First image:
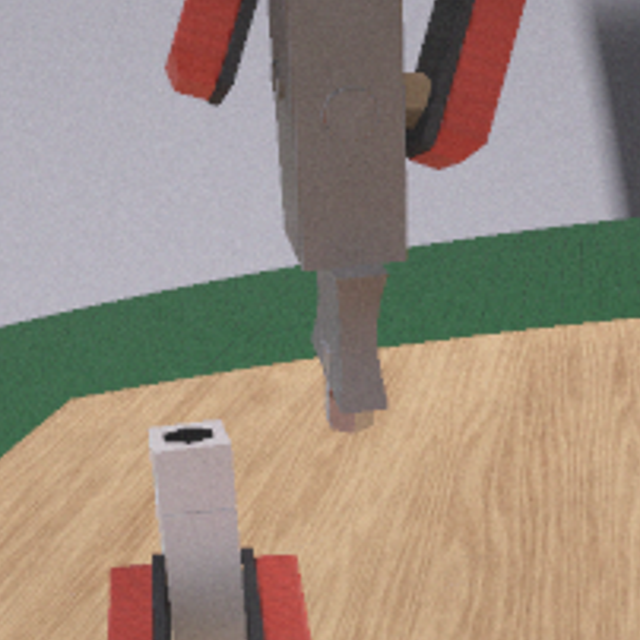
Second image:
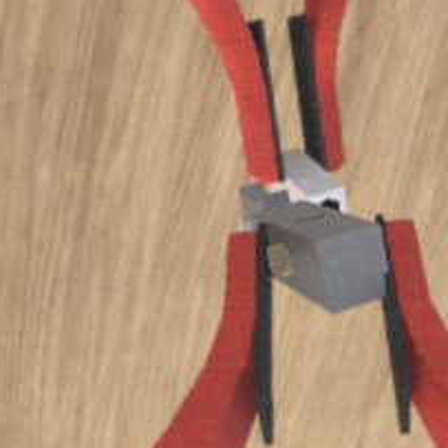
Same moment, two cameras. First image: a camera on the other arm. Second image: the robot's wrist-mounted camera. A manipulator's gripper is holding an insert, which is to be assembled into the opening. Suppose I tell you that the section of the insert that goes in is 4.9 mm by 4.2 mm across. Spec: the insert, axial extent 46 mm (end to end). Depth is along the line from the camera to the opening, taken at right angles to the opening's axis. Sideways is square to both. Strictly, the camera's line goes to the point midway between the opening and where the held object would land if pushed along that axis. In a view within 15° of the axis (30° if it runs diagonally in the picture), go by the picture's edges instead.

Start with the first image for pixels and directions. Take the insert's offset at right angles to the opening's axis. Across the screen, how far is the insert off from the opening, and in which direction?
15.6 mm to the right
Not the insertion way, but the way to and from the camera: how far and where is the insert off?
1.1 mm too close to the camera
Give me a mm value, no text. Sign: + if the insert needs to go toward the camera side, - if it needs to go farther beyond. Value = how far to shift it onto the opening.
-1.1
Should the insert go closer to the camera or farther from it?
Farther
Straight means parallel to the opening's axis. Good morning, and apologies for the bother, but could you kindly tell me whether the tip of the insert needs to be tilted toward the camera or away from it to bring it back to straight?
Toward
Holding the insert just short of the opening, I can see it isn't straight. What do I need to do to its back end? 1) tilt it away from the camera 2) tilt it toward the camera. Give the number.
1
